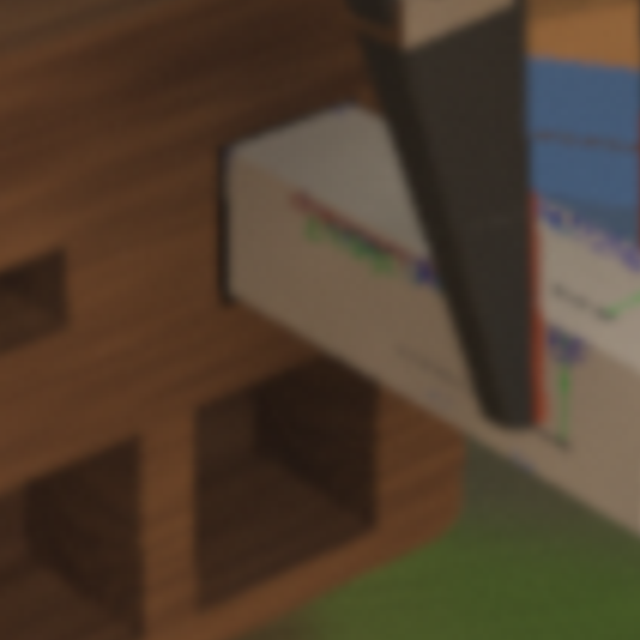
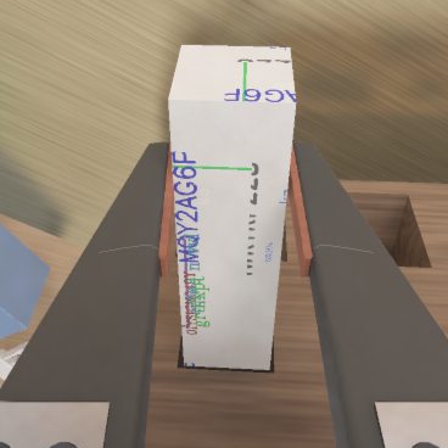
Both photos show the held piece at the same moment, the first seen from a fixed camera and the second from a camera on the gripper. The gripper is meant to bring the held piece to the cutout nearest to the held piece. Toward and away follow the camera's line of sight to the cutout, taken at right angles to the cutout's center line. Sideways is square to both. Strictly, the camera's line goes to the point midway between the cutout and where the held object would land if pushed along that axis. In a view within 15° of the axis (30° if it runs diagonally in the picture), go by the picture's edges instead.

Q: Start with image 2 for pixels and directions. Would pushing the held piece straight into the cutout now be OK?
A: Yes. It's lined up and straight, so slide it straight in.
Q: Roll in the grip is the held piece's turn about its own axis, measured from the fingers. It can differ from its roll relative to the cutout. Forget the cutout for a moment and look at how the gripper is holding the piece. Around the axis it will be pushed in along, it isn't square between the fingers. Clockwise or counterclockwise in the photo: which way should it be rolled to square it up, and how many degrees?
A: counterclockwise, 3 degrees
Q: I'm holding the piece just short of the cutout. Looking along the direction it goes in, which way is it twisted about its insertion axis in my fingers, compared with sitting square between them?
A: Clockwise
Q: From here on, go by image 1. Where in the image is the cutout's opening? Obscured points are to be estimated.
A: [288, 202]
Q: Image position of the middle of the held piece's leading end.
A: [289, 197]
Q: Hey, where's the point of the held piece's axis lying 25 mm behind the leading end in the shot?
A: [407, 261]
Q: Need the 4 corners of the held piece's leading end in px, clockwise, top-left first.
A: [227, 148], [349, 103], [347, 242], [228, 291]
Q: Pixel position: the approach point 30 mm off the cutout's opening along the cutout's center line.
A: [429, 279]
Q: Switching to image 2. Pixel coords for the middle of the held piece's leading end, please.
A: [228, 332]
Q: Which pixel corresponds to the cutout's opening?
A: [227, 330]
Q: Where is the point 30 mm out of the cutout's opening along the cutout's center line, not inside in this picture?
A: [229, 256]
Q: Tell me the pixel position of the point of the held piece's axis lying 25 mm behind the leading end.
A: [229, 271]
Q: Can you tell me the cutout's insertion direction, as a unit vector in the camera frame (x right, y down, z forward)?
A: [0.00, 0.79, 0.61]
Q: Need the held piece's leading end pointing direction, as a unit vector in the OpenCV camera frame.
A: [0.00, 0.79, 0.61]
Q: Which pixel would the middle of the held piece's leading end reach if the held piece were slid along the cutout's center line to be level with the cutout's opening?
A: [228, 333]
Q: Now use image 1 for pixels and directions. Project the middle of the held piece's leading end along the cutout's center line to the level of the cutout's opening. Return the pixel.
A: [286, 195]
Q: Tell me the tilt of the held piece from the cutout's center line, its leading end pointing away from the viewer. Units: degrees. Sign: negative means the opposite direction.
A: 0
